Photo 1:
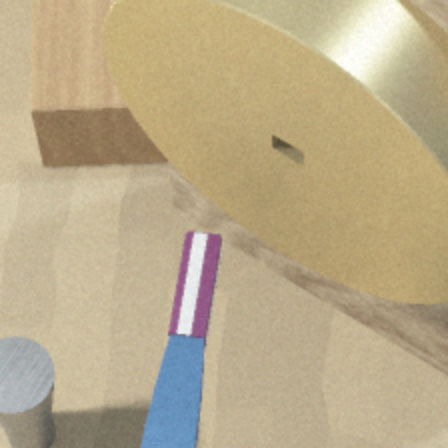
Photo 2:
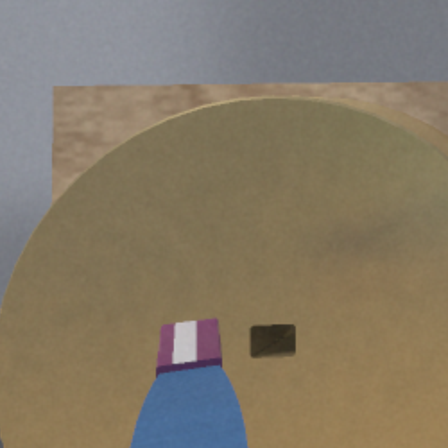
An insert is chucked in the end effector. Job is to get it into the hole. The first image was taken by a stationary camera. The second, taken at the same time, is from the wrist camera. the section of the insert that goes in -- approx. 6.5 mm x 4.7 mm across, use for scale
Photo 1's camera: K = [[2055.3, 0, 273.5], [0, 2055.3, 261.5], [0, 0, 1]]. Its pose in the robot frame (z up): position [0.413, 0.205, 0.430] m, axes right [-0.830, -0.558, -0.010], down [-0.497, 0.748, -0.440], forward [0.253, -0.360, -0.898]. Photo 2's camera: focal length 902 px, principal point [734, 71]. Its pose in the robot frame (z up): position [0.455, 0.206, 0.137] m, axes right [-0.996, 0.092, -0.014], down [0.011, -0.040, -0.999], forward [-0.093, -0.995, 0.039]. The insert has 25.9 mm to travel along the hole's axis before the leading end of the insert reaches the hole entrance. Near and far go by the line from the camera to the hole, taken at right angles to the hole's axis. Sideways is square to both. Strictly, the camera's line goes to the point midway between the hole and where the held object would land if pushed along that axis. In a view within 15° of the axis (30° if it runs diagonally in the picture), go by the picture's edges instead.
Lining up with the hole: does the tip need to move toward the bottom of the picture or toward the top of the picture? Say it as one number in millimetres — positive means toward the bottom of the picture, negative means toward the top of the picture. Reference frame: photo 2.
6.3
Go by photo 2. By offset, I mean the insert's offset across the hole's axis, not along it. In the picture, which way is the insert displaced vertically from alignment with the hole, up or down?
Up
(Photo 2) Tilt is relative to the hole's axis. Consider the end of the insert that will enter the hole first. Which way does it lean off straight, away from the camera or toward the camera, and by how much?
Away from the camera, 22°
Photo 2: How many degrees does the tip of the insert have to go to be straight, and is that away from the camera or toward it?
22°, toward the camera
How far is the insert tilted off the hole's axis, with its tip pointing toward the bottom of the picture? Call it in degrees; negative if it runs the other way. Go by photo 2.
-15
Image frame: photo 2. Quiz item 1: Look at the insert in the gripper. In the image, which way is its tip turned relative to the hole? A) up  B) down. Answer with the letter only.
A
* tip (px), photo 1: [204, 237]
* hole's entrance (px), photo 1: [287, 150]
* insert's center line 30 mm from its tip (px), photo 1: [177, 397]
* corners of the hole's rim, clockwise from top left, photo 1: [271, 133], [303, 152], [303, 166], [272, 147]
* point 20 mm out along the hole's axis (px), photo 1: [226, 231]
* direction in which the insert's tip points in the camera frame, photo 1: [0.14, -0.91, 0.39]
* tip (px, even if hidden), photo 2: [190, 337]
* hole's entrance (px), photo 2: [272, 341]
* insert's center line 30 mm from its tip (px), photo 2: [189, 413]
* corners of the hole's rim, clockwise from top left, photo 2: [250, 325], [295, 323], [295, 356], [249, 358]
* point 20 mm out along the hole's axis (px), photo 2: [212, 378]
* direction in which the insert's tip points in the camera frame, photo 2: [-0.52, -0.01, 0.86]
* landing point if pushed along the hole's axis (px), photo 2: [271, 297]
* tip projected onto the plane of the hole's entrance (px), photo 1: [286, 130]
